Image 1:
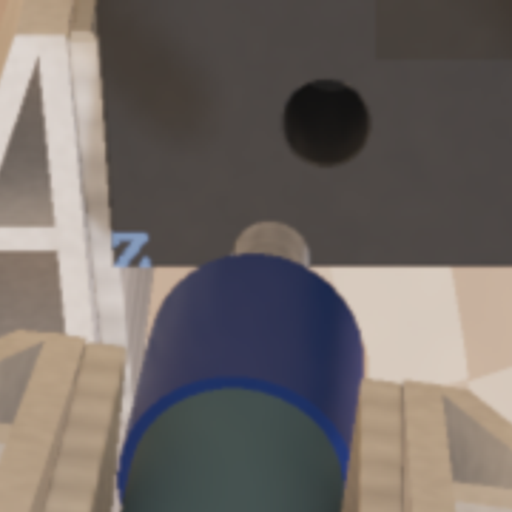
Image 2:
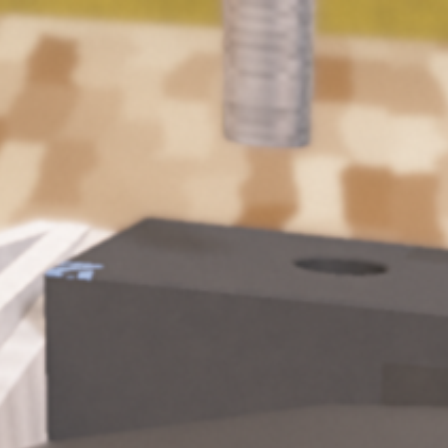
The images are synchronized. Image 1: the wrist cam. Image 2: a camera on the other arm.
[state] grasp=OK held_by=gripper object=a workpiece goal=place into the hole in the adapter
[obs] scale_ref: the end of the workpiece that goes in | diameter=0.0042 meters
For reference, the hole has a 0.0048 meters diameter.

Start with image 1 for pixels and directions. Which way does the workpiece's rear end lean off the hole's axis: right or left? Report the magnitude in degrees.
0°

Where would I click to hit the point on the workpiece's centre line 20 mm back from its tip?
(247,414)

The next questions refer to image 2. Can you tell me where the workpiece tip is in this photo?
(267,142)

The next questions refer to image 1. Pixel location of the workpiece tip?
(270,257)

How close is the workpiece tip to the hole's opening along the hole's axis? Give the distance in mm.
6.6 mm

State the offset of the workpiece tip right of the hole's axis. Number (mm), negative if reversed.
-2.2

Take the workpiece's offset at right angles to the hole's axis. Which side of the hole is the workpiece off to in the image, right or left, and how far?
Left, 2.2 mm

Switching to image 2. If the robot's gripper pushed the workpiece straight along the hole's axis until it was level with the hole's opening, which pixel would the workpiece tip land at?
(264,278)

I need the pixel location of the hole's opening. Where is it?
(341,265)

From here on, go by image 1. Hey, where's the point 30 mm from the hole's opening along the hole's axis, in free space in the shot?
(306,340)

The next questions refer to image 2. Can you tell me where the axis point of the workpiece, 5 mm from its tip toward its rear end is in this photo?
(268,34)

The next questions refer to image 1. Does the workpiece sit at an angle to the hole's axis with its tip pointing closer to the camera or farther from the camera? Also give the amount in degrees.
0°

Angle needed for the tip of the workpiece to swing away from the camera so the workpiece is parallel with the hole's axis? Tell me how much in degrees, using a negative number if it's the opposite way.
0

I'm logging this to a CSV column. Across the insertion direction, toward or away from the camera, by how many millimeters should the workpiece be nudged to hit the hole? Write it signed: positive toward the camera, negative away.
5.6

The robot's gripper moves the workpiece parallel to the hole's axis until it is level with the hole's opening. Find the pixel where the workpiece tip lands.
(276,214)

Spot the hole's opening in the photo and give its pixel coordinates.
(325,123)
